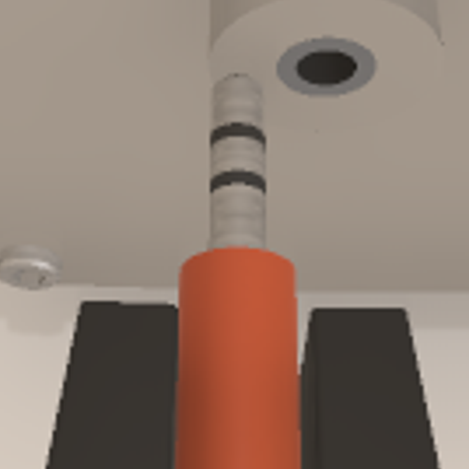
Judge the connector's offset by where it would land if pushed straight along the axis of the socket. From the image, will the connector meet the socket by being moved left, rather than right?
No

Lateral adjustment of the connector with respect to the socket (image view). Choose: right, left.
Right
